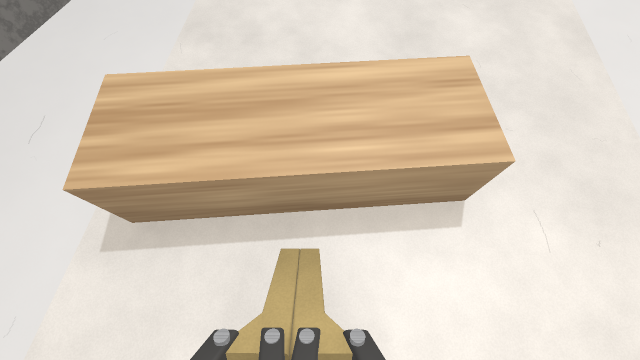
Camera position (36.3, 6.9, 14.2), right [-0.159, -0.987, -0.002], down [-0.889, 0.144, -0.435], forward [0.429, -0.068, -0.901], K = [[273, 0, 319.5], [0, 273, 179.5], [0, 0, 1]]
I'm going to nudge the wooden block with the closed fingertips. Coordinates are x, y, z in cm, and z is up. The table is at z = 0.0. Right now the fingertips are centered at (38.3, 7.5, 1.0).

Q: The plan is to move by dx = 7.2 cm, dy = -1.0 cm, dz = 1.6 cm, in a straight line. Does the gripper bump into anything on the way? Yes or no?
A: Yes
